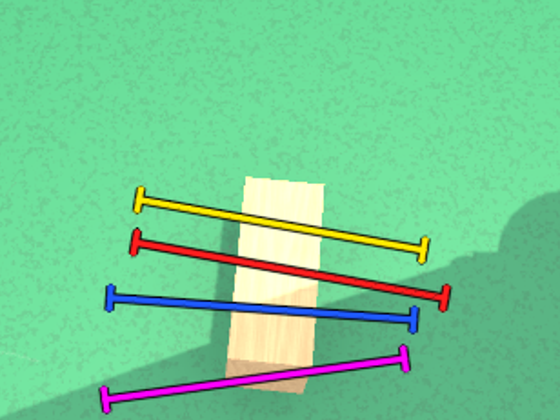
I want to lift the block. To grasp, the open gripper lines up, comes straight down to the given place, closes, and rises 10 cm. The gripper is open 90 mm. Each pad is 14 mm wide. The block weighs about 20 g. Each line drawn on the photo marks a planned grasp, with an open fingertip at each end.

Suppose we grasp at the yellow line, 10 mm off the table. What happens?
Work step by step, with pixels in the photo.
Open fingertips: (139, 199) and (423, 250)
Way in: clear.
The fingers overlap it by 14 mm from their tips.
Width at the pads: 24 mm
Once gripped, the pads press on it head-on.
Weight: about 20 g
Center of mass: (274, 285), 23 mm horizontally from the middle of where it's gripped
The pads can hold that.
Answer: It's held firmly, and lifts cleanly.
